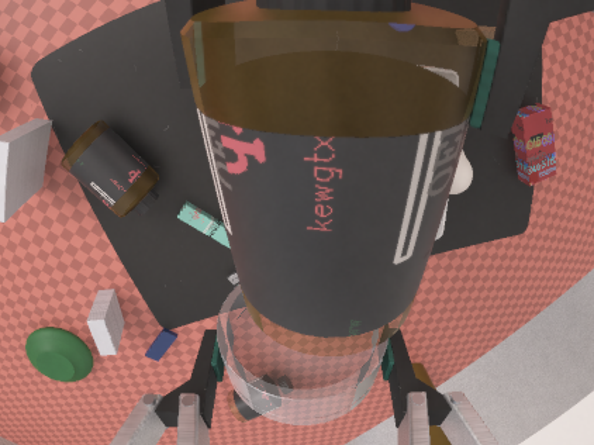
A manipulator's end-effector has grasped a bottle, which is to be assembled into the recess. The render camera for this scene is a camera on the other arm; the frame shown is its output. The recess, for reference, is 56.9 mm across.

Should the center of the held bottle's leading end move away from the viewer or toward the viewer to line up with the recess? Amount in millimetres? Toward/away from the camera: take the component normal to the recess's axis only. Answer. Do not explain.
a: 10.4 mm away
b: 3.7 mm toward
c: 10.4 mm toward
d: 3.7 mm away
d

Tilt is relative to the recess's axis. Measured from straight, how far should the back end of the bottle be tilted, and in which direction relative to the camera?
4°, away from the camera

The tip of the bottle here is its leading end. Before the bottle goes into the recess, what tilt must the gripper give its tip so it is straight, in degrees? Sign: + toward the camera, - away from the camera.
+4°

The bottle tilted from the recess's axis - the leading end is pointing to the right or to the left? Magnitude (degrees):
right, 2°

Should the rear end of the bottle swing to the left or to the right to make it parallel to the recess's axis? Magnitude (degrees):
right, 2°

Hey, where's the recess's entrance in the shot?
[302, 320]

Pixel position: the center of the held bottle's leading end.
[328, 284]

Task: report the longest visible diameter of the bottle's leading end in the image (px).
155 px

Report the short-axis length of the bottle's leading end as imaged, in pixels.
121 px

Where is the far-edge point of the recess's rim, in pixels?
[306, 267]

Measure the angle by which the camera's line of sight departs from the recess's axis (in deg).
38°

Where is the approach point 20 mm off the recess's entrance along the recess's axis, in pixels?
[302, 283]

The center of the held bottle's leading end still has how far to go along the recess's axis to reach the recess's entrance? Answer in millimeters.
23.6 mm

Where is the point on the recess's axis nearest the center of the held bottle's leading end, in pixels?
[302, 275]

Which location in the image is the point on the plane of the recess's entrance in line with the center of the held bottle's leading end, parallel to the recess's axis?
[324, 329]

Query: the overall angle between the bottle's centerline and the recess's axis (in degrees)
4°
